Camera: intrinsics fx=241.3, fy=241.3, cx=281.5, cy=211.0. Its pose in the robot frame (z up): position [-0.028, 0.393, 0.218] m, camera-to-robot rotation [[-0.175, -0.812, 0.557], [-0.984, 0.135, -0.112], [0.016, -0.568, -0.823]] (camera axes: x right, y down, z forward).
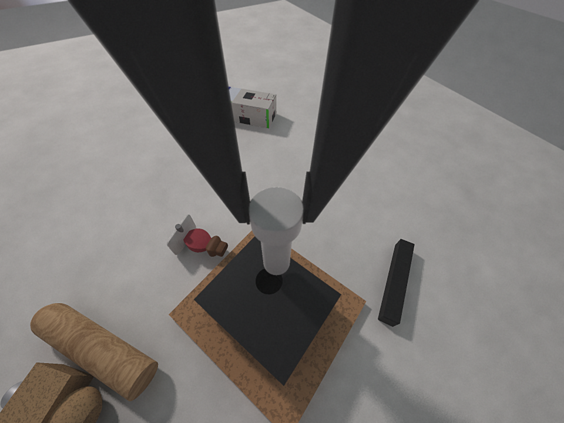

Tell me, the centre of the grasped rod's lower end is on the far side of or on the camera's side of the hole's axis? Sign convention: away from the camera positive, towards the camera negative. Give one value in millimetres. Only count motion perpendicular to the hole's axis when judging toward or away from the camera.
+8.4
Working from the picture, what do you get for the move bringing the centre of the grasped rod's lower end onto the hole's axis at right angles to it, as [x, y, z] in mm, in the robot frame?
[-7.6, 7.1, 0.0]
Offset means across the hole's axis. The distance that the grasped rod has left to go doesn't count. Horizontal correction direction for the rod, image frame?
left
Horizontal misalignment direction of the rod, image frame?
right
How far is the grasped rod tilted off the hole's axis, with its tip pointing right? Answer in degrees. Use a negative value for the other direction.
0
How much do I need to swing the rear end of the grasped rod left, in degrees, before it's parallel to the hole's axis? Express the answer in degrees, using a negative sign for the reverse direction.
0
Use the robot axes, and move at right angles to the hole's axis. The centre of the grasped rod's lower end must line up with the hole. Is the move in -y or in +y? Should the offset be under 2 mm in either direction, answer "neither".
+y
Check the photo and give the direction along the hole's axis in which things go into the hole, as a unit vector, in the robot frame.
[0.00, 0.00, -1.00]
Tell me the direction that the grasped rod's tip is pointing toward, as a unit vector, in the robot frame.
[0.00, 0.00, -1.00]
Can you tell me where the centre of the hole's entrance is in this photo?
(269, 280)
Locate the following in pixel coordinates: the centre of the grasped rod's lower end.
(276, 262)
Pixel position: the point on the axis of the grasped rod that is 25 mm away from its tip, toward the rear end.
(276, 247)
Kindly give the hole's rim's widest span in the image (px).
27
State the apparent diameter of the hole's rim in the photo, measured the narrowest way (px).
26
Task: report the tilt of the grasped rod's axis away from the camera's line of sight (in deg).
23
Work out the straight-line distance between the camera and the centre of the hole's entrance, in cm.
18.9 cm
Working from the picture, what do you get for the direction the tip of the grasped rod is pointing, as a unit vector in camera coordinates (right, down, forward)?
[-0.02, 0.57, 0.82]
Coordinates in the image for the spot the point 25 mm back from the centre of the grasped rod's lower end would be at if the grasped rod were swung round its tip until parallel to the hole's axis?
(276, 247)
